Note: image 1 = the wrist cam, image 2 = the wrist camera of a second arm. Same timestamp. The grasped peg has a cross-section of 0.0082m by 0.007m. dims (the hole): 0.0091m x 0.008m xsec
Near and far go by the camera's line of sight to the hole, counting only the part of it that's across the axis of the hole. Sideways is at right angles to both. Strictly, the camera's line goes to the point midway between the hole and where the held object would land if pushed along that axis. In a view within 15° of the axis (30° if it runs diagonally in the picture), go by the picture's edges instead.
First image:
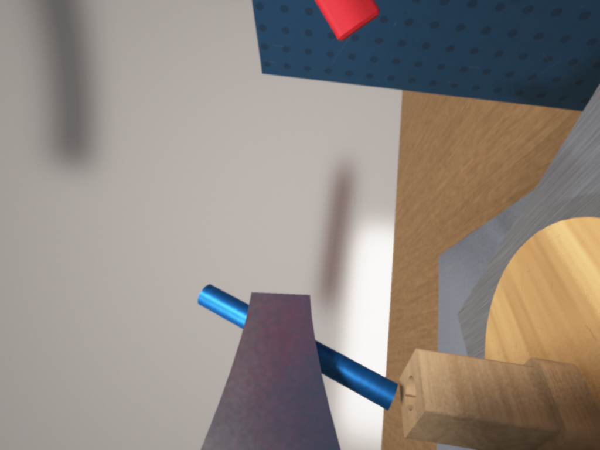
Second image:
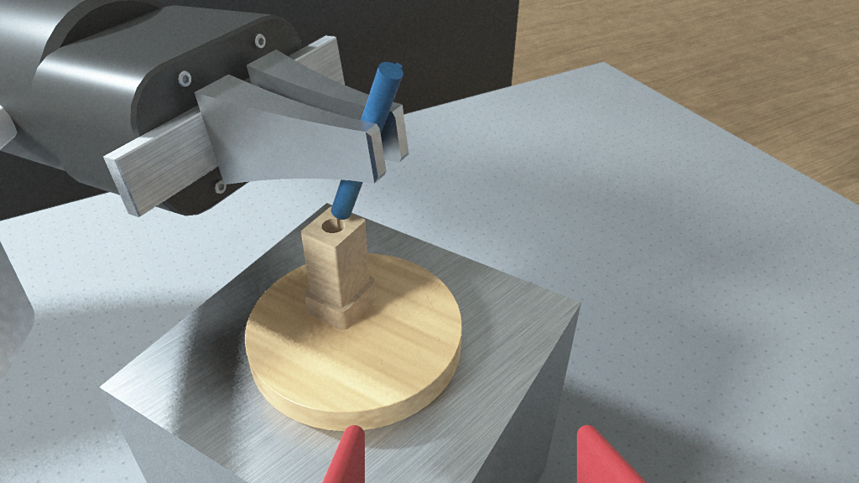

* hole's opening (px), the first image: (410, 392)
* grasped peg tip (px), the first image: (392, 397)
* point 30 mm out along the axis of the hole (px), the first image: (291, 373)
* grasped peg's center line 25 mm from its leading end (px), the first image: (307, 350)
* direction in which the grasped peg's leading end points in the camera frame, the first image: [0.87, 0.36, -0.33]
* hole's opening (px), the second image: (333, 225)
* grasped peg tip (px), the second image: (341, 211)
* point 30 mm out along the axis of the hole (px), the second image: (325, 150)
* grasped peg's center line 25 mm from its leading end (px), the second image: (358, 161)
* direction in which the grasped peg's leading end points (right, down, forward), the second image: [-0.32, 0.59, 0.74]
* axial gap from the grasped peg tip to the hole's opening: 3.3 mm
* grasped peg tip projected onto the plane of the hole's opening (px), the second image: (341, 219)
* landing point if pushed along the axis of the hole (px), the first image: (405, 399)
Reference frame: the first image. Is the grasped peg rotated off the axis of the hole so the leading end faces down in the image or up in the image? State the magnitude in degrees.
down, 19°
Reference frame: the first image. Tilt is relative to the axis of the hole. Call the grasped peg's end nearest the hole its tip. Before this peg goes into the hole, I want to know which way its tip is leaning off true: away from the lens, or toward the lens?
Toward the lens
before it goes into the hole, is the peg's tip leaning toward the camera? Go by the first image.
yes
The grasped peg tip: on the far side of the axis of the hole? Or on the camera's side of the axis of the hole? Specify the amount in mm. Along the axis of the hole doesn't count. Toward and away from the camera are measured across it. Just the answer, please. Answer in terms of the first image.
far side, 4.1 mm
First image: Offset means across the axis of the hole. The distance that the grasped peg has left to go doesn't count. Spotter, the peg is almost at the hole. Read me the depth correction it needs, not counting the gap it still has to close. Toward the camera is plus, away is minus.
+4.1 mm
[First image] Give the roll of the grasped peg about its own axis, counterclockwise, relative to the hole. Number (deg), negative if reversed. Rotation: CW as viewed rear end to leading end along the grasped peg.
0
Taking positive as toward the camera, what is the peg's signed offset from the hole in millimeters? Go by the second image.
-3.1 mm
